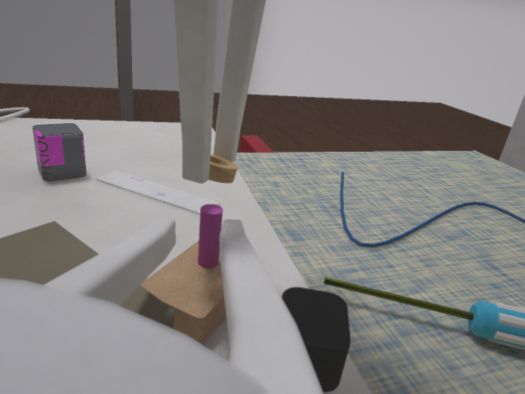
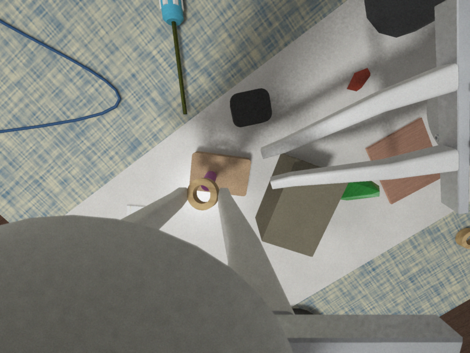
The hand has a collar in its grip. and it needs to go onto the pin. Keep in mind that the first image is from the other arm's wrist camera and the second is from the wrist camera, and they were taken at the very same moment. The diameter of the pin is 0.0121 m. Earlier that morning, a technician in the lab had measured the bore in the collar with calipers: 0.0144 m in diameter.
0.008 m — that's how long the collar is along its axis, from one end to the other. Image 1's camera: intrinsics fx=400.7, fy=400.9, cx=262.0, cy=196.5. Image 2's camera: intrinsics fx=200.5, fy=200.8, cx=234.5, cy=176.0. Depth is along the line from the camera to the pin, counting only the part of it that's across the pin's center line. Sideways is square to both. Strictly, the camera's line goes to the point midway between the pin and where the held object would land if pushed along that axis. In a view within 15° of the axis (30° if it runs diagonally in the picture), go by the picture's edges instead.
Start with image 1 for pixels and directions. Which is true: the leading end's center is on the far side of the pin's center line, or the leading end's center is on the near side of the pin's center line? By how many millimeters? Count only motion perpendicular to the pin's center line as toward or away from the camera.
0.4 mm to the far side

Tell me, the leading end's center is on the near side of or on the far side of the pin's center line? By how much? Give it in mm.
0.4 mm to the far side

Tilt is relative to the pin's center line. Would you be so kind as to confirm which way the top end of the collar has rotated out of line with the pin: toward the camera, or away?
Away

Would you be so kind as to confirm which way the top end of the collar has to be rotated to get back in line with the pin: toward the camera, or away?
Toward

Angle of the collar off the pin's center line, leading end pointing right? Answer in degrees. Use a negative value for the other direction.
-13

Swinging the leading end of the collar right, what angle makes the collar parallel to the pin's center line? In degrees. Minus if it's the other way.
13

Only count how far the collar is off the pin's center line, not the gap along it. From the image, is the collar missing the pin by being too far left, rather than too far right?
Yes

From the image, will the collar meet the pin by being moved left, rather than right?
No
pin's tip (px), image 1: (211, 208)
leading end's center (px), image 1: (210, 174)
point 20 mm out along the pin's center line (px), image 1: (214, 174)
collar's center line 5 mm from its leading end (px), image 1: (213, 165)
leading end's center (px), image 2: (205, 193)
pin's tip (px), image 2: (207, 184)
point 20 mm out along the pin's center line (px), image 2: (204, 190)
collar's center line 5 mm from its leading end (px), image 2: (202, 193)
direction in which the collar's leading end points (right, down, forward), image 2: [0.22, -0.06, 0.97]
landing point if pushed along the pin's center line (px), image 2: (207, 186)
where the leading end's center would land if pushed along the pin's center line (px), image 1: (208, 208)
